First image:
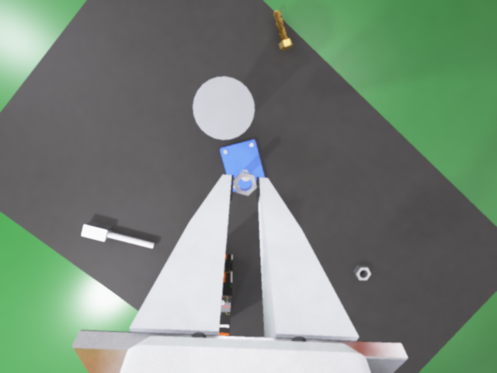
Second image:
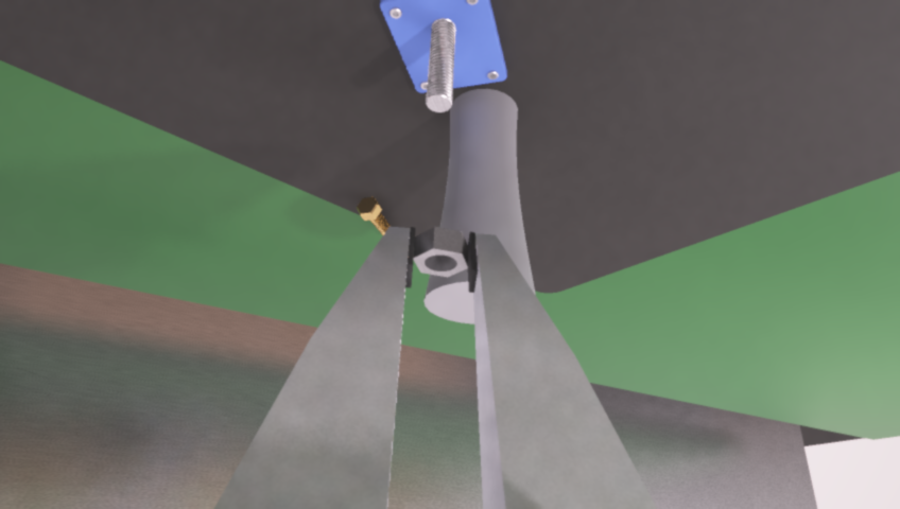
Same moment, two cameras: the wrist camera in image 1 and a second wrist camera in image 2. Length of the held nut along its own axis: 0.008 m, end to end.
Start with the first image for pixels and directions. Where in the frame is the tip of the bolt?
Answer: (246, 176)

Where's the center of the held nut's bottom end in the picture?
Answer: (244, 182)

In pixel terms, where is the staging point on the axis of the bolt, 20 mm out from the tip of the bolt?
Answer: (247, 178)

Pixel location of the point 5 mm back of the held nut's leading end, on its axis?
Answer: (245, 183)

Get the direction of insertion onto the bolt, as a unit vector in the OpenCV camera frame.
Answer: [-0.06, -0.12, 0.99]

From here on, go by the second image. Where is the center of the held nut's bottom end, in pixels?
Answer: (441, 241)

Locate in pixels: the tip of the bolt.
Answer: (439, 104)

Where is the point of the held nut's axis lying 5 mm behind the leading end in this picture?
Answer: (441, 254)

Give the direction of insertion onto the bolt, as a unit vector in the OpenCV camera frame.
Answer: [0.04, -0.89, 0.45]

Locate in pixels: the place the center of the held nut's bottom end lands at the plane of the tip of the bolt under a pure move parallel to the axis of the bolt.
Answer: (448, 105)

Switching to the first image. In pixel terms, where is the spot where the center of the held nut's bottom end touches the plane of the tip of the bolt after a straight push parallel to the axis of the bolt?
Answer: (242, 176)

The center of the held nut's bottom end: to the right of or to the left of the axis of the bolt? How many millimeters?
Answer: left, 4 mm

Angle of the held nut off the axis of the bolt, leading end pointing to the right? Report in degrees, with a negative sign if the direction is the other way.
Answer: 0

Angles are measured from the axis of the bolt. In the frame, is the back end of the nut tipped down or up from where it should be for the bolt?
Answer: down

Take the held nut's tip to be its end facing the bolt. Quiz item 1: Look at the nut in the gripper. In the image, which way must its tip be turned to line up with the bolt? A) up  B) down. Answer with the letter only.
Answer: B

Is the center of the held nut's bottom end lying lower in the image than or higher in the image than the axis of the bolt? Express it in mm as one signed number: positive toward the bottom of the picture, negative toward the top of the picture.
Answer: 0

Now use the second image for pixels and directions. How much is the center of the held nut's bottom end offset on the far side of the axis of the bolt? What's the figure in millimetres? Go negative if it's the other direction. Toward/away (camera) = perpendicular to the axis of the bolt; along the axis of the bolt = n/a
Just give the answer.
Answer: 0
